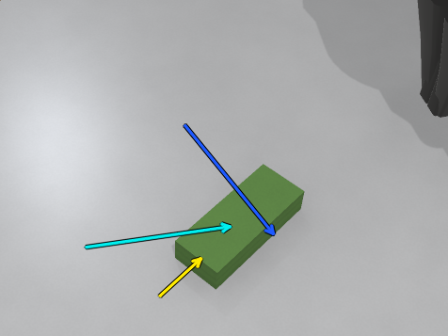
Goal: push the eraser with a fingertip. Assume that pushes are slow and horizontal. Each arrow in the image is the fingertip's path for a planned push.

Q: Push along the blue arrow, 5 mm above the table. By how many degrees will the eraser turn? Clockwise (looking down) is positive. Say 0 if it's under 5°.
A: 59

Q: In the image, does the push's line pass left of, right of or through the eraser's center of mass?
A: Right of it

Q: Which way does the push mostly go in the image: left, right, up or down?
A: down

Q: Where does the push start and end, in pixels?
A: From (185, 125) to (273, 233)
